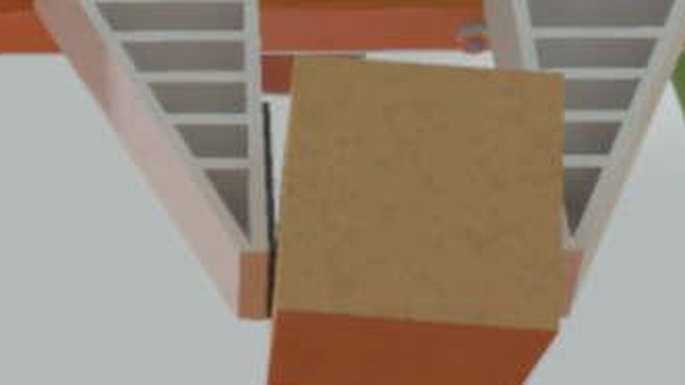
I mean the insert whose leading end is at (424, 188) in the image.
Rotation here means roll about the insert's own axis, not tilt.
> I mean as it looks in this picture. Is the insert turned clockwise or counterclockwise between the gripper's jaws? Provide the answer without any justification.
clockwise

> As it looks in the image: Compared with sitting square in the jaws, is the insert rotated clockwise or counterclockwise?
clockwise

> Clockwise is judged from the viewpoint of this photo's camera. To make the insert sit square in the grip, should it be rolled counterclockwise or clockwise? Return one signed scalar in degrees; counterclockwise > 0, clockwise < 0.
5
